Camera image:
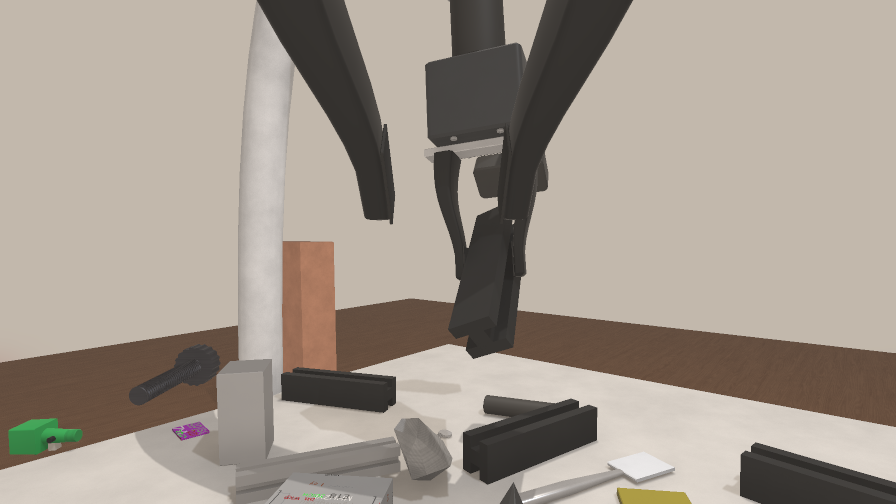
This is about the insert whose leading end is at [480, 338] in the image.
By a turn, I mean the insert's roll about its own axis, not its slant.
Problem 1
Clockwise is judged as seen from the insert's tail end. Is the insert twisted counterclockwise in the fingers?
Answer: No
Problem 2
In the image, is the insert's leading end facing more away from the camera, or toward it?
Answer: Toward
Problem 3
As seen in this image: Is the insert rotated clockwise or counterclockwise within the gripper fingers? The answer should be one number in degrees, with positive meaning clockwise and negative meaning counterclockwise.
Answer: -18.9
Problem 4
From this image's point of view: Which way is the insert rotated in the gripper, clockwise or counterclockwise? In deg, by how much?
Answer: 18.9 degrees counterclockwise
